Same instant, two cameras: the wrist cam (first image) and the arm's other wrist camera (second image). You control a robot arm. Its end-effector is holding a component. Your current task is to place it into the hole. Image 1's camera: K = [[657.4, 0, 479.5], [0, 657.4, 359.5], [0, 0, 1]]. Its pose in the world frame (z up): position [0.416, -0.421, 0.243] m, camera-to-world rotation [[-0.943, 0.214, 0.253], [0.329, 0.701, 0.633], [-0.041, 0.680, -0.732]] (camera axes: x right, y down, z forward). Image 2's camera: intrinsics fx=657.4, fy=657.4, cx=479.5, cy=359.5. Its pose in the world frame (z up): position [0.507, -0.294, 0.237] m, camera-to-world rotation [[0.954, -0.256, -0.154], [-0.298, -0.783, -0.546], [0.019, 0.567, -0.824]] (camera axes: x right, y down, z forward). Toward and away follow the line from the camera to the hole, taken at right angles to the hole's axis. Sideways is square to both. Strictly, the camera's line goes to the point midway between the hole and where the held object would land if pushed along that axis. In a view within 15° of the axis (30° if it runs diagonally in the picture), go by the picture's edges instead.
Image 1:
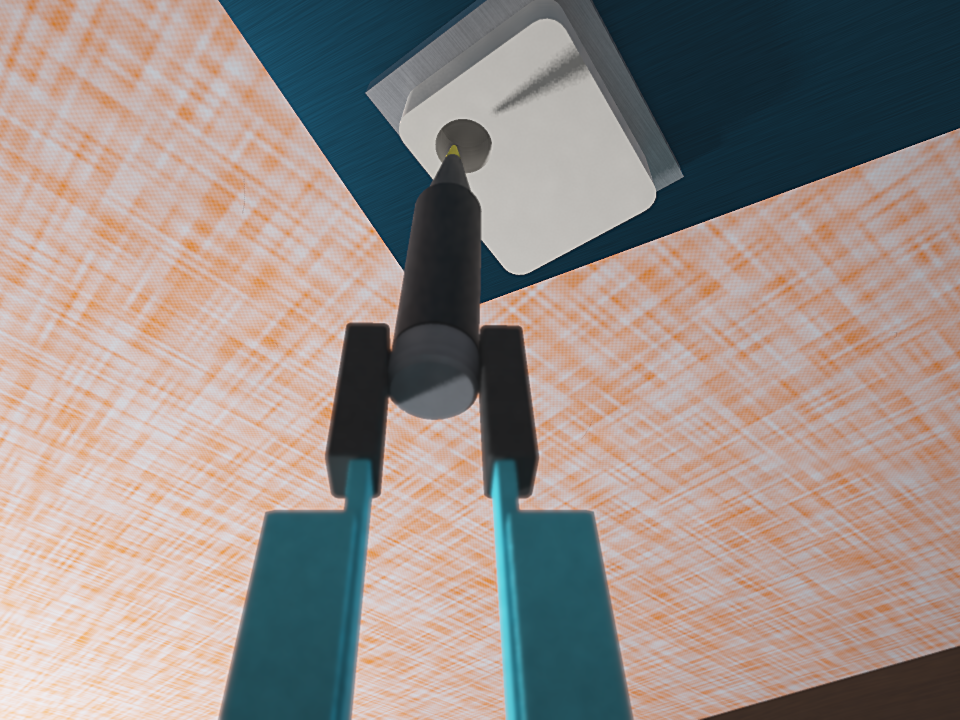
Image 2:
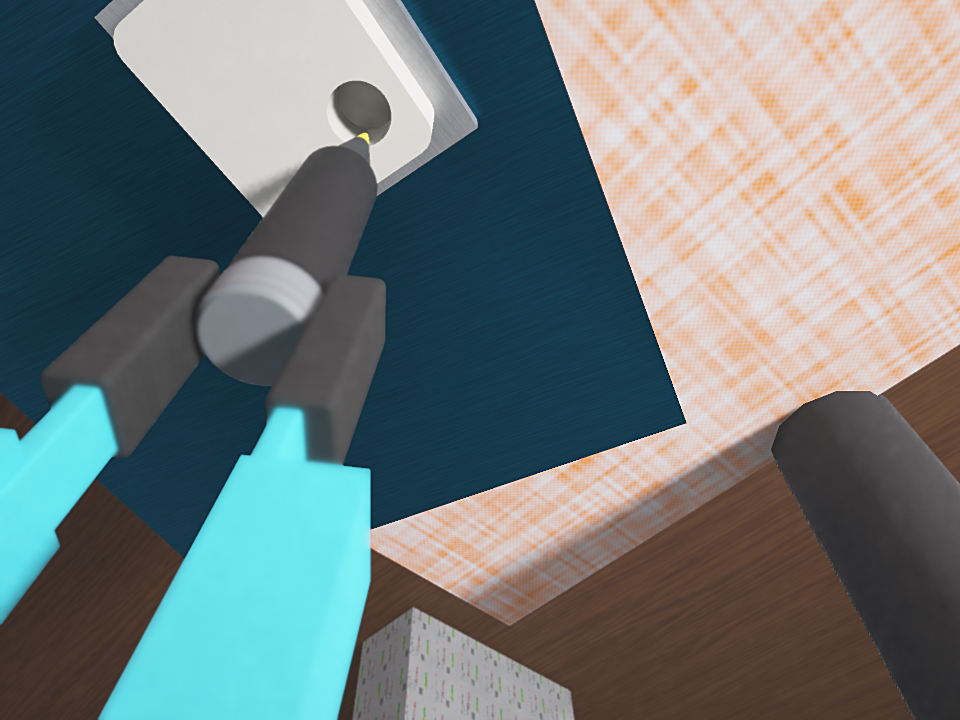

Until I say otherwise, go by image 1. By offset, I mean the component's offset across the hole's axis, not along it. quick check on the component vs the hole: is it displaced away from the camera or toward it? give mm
toward the camera, 3.3 mm
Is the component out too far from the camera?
No
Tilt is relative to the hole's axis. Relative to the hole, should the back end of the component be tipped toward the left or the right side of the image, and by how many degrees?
Toward the left side, 2 degrees
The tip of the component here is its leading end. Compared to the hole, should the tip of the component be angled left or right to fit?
Right.
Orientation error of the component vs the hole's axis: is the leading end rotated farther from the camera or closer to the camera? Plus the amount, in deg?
0 deg
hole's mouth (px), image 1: (463, 146)
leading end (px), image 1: (454, 147)
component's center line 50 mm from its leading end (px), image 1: (446, 231)
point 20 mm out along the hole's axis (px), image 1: (460, 175)
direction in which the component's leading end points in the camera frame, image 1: [0.01, -0.68, 0.73]
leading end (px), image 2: (364, 136)
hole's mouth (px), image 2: (359, 114)
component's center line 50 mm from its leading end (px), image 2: (331, 198)
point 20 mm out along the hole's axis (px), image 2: (349, 133)
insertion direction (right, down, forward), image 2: [-0.02, -0.57, 0.82]
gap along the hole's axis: 9.0 mm
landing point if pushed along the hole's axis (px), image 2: (368, 127)
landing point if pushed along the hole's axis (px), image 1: (455, 135)
